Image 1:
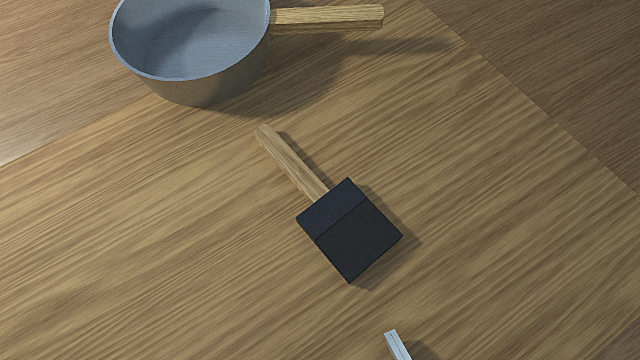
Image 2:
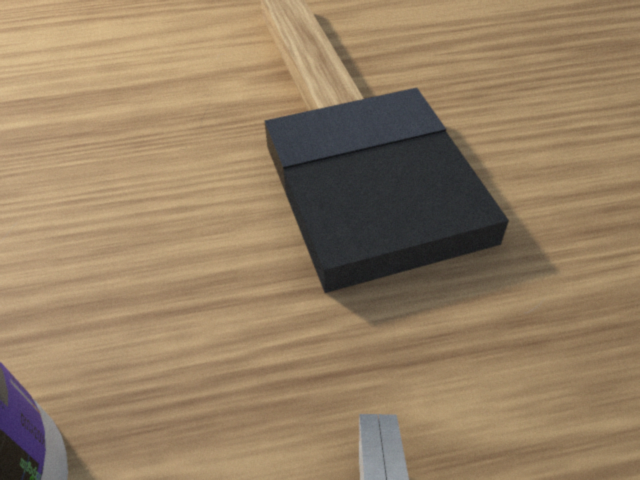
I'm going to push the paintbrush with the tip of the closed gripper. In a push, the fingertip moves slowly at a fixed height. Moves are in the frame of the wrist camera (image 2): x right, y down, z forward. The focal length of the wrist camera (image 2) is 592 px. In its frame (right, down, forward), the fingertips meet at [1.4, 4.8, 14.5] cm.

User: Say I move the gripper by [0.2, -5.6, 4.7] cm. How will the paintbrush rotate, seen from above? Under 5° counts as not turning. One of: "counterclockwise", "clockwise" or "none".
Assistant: none

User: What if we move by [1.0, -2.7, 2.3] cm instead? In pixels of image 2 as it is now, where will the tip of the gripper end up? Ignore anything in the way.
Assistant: [403, 313]

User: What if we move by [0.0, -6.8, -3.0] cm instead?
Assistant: [392, 137]

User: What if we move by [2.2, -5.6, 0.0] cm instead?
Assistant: [469, 210]
